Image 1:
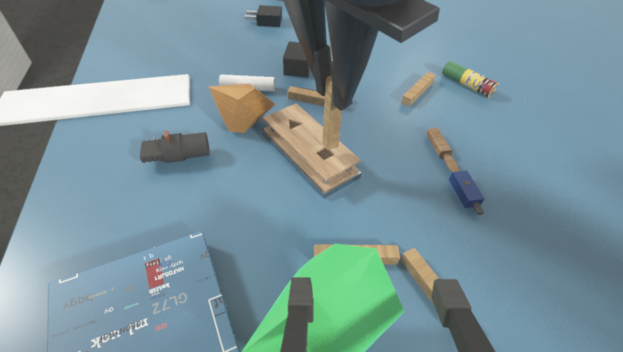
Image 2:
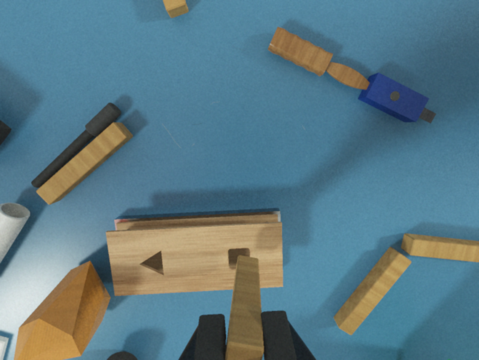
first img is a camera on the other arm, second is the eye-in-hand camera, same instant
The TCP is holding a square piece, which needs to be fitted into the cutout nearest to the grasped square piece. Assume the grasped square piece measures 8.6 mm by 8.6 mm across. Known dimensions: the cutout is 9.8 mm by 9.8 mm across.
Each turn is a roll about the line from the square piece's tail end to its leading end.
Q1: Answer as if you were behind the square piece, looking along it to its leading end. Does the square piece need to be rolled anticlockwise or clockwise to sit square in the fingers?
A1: Anticlockwise
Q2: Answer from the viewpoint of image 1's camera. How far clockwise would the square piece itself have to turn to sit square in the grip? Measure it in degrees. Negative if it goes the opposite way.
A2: -12
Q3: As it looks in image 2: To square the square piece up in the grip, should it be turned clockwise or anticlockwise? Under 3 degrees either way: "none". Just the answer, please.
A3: Anticlockwise
